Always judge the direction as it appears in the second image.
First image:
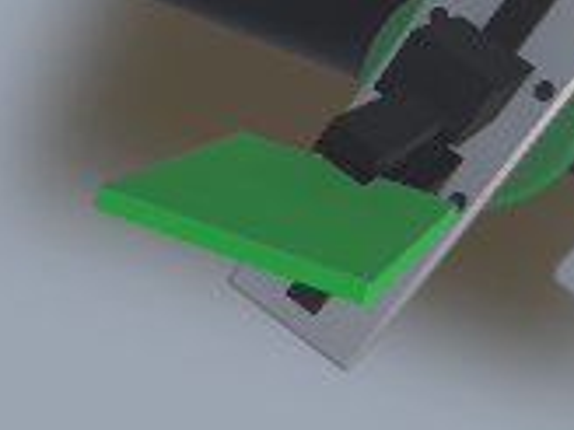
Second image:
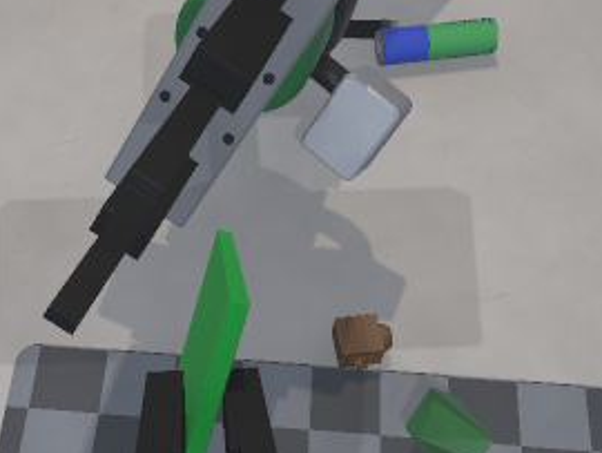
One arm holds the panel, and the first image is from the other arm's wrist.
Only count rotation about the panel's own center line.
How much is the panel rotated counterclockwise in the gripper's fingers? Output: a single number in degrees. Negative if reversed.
-18
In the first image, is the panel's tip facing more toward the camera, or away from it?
Toward
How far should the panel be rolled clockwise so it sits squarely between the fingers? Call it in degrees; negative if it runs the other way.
-18
